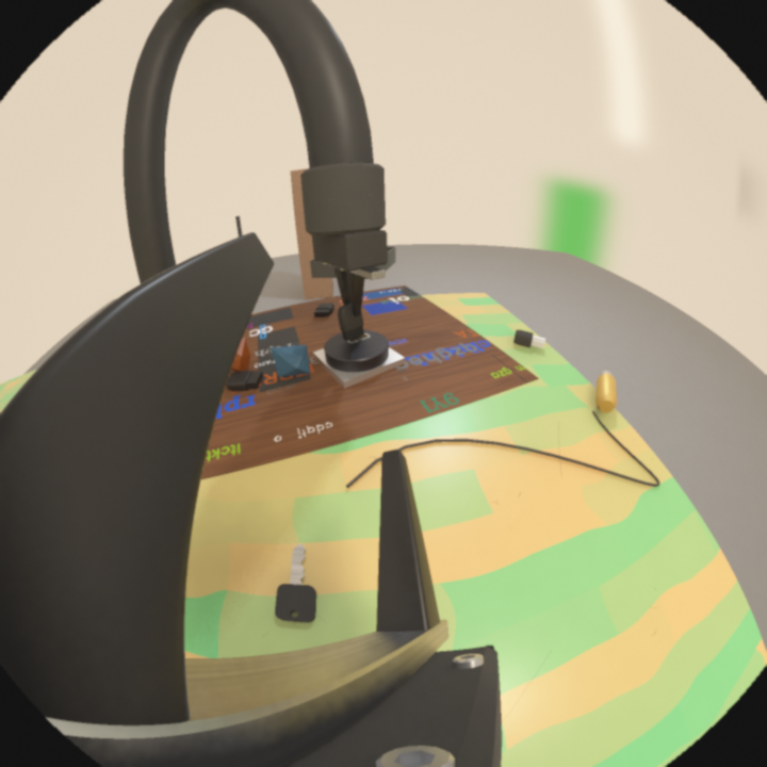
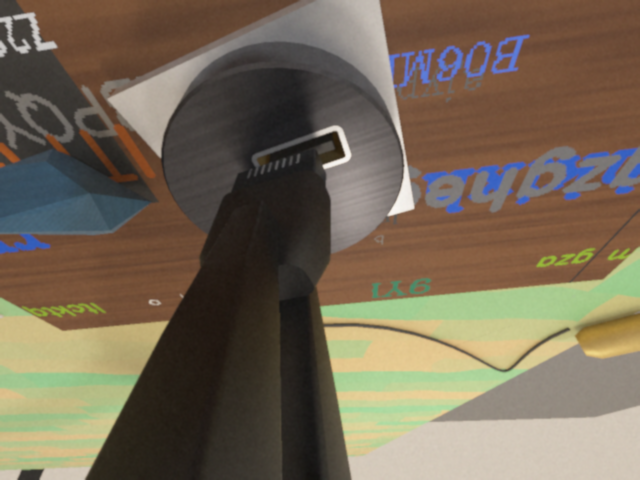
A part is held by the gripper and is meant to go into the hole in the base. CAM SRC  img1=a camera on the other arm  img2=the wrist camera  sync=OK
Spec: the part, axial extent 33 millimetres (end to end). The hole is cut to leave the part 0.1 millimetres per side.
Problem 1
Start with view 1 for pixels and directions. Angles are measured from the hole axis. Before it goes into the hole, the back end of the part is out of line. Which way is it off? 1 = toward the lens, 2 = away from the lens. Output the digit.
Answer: 2

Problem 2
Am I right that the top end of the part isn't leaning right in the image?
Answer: Yes

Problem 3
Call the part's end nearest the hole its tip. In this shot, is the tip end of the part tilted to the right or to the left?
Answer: It's tilted to the right.

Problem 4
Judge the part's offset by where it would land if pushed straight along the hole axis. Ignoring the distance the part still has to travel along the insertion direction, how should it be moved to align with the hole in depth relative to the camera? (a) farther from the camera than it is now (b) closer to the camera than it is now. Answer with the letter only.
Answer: a

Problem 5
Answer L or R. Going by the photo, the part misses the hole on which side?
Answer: L

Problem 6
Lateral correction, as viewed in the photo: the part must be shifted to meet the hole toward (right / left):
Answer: Right

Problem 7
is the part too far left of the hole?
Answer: yes
